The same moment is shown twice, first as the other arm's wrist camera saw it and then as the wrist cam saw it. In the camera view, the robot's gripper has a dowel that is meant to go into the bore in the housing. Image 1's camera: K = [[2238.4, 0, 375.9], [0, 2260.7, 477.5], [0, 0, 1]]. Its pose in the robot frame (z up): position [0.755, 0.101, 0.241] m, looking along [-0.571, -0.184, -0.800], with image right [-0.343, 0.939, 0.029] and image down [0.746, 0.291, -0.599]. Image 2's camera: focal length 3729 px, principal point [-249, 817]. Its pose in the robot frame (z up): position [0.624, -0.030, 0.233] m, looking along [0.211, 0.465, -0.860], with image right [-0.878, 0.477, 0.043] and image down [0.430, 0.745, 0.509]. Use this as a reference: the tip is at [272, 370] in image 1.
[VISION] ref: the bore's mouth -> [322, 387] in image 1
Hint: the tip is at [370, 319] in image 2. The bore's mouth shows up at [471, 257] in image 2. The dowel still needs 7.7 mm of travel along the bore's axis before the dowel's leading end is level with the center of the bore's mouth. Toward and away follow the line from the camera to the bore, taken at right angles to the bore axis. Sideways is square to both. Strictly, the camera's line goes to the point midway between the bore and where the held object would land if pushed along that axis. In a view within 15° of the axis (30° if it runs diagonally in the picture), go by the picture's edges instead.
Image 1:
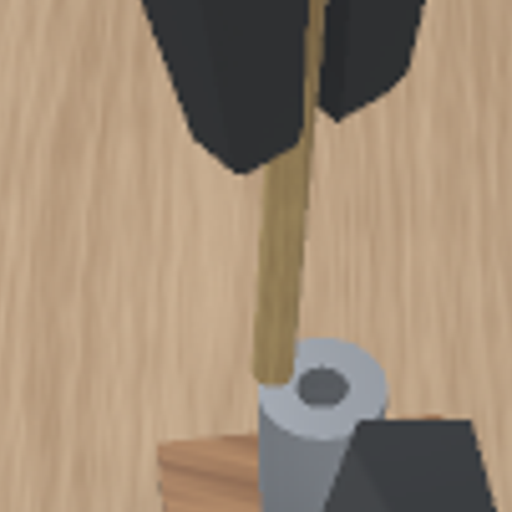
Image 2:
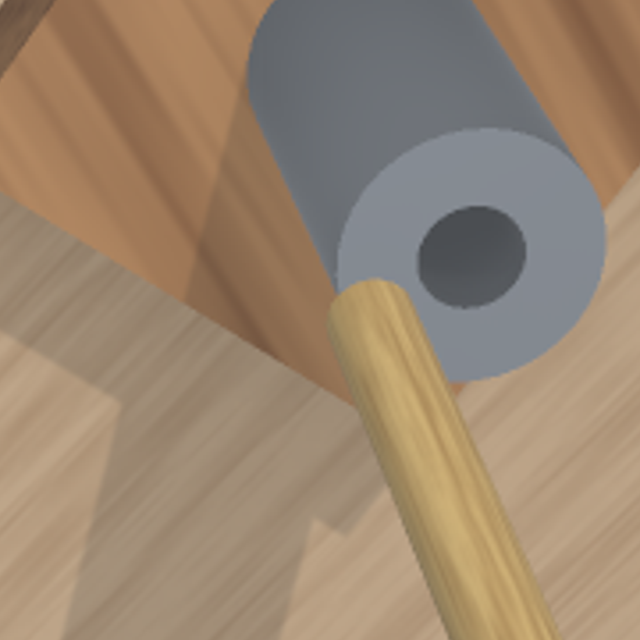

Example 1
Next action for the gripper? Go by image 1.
Tilt the dowel's tail end 3.0 degrees left and 2.5 degrees to the far side, pivoting on its tip. Move the dowel 5.0 mm right and 4.1 mm to the far side. Then slide it straight in.
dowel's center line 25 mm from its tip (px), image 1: [285, 199]
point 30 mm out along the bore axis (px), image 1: [325, 178]
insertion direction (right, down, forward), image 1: [-0.03, 0.60, 0.80]
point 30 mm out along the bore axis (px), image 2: [620, 528]
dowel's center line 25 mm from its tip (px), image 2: [485, 593]
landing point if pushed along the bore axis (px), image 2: [341, 257]
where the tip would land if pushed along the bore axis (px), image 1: [273, 419]
